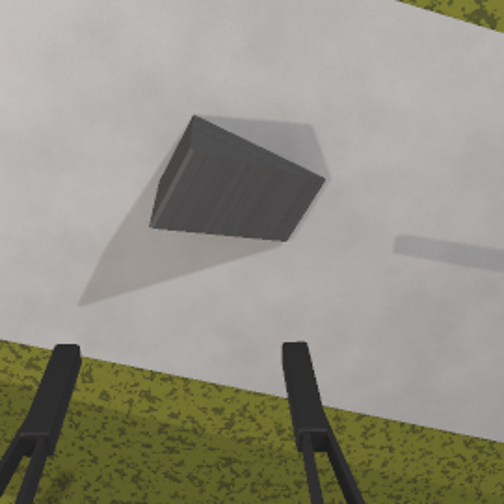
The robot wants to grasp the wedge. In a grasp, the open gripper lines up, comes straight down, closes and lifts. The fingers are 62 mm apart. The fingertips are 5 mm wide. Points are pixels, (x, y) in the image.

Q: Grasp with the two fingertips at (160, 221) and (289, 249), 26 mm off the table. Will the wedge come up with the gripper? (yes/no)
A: no
